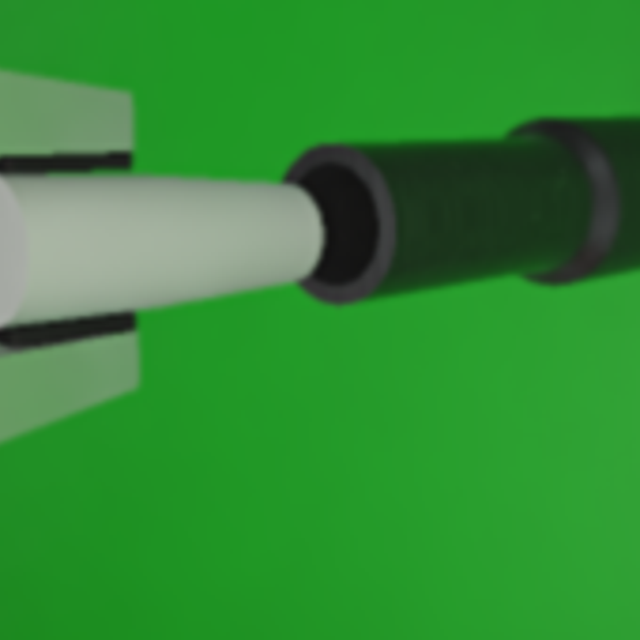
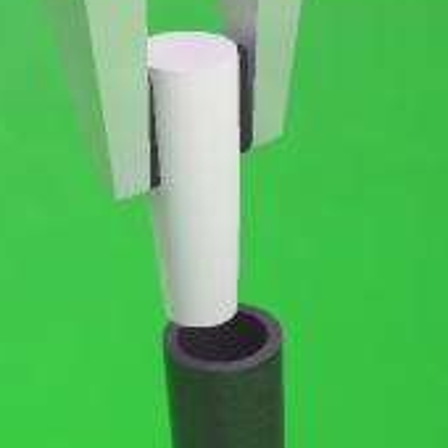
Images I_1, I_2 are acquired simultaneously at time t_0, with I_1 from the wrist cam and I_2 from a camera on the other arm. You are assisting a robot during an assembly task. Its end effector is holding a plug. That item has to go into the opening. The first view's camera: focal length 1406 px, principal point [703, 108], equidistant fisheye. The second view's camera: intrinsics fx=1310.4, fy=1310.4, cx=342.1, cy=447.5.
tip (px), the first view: [287, 233]
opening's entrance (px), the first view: [332, 224]
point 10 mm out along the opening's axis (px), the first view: [272, 230]
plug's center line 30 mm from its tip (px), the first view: [79, 245]
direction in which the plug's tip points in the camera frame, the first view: [0.47, 0.02, 0.88]
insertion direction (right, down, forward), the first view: [0.44, 0.00, 0.90]
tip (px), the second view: [201, 308]
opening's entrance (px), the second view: [222, 335]
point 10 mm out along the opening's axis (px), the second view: [219, 281]
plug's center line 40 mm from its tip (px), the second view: [185, 59]
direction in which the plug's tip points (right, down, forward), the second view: [-0.01, 0.79, 0.61]
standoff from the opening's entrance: 3.6 mm
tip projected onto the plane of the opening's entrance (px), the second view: [202, 327]
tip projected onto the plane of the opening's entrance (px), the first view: [307, 231]
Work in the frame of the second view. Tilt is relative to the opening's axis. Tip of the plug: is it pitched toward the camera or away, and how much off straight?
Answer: Toward, 2°
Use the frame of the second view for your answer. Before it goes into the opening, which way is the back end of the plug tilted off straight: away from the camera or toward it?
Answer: The back end is tilted 2° away from the camera.
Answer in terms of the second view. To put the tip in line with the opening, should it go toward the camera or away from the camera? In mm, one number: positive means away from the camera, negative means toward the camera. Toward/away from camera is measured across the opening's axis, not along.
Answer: -2.6
